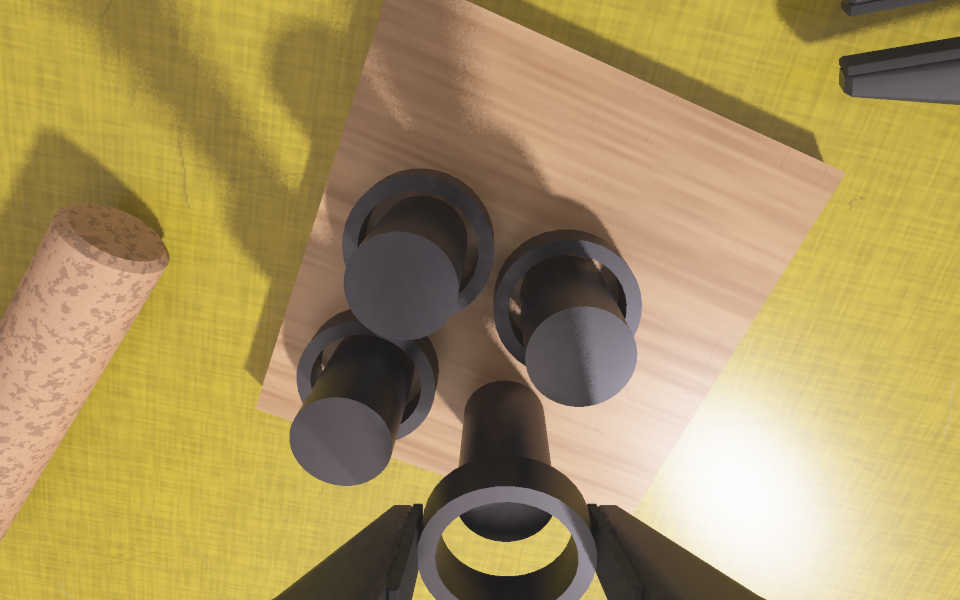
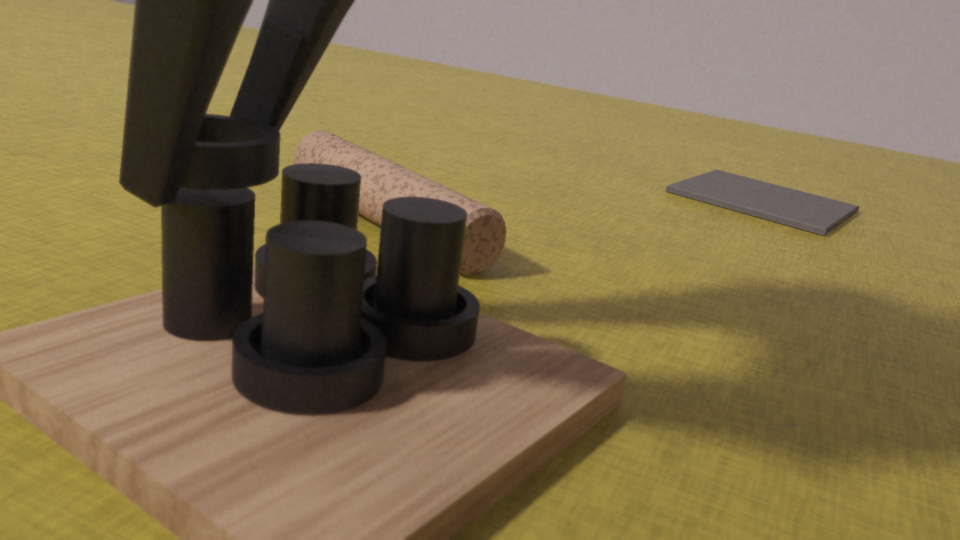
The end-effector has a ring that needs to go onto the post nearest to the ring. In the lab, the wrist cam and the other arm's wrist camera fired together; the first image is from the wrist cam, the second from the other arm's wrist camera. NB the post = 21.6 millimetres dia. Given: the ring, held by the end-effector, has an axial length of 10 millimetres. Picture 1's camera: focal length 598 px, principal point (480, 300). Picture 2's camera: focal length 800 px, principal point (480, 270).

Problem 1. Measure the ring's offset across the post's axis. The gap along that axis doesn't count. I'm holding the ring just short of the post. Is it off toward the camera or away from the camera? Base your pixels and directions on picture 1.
It's off away from the camera.
